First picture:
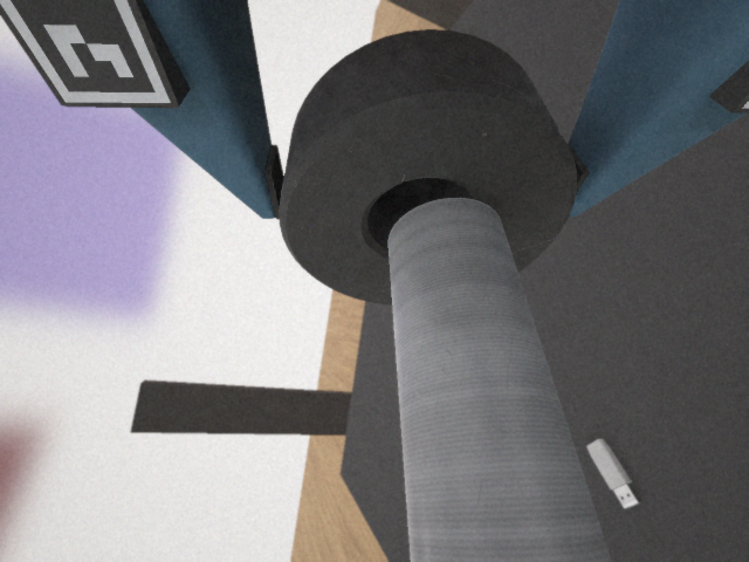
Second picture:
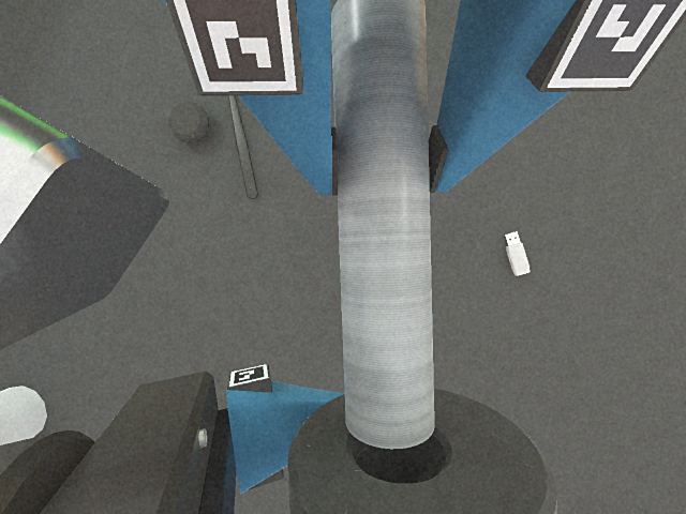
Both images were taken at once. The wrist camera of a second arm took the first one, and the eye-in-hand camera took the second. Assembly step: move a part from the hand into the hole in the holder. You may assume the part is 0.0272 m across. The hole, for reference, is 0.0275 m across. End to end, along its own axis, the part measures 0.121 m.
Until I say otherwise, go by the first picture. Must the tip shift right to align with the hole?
No
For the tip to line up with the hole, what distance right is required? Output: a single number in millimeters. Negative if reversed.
-4.6
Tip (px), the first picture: (443, 239)
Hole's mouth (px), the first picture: (422, 226)
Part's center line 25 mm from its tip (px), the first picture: (461, 334)
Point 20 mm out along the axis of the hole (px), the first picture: (432, 294)
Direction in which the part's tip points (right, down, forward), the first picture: [-0.03, -0.83, 0.55]
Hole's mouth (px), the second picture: (397, 443)
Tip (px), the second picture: (389, 420)
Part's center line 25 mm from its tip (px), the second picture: (386, 341)
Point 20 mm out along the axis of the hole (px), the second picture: (395, 378)
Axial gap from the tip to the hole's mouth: 4.8 mm
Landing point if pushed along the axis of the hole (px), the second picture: (389, 434)
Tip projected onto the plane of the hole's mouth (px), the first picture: (441, 225)
